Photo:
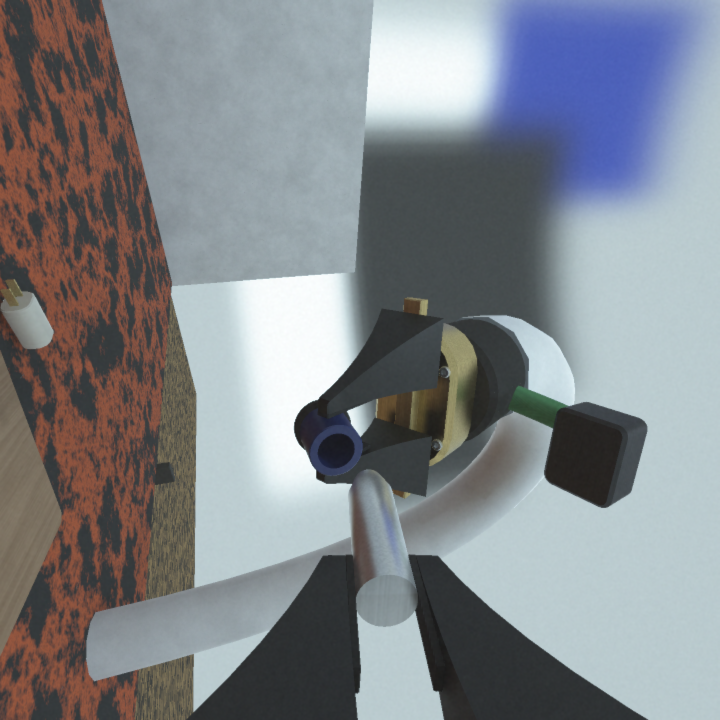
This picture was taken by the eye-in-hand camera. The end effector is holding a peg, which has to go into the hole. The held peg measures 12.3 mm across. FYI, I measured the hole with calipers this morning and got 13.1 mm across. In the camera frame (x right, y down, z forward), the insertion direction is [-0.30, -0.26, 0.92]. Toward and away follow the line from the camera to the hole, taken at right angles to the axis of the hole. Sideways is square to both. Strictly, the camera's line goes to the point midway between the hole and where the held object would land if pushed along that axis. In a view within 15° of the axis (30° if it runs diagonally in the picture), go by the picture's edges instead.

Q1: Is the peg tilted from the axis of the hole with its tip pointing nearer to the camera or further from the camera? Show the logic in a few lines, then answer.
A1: Tip at (368, 482)
30 mm back along its center line: (379, 552)
If it were straight, that would be at (409, 549)
The difference has a component of 11.8 px nearer to the camera
At about 3.43 px/mm, that's 11.8 / 3.43 = 3.4 mm
Its back end leans asin(3.4 / 30) = 7° that way, so its tip points further from the camera
So: further
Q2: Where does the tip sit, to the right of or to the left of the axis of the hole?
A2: right
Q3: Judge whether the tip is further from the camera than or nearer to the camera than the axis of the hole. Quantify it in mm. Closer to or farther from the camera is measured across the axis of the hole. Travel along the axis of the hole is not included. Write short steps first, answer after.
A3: Tip at (368, 482), hole at (336, 451)
Gap along the axis ≈ 25.6 mm
Pushed straight in, it lands at (344, 443)
Its miss has a component of 2.1 px nearer to the camera
Scale that way ≈ 2.56 px/mm
Offset = 2.1 / 2.56 = 0.8 mm
So: nearer, 0.8 mm
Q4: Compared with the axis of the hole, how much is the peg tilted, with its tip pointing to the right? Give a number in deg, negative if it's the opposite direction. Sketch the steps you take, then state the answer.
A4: Tip at (368, 482)
30 mm back along its center line: (379, 552)
If it were straight, that would be at (409, 549)
The difference has a component of 28.0 px to the left
At about 4.49 px/mm, that's 28.0 / 4.49 = 6.2 mm
Its back end leans asin(6.2 / 30) = 12° that way, so its tip points to the right
So: 12
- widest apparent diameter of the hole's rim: 39 px
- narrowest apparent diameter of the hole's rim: 33 px
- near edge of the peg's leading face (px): (362, 471)
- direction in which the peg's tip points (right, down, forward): [-0.07, -0.26, 0.96]
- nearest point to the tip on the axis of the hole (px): (358, 490)
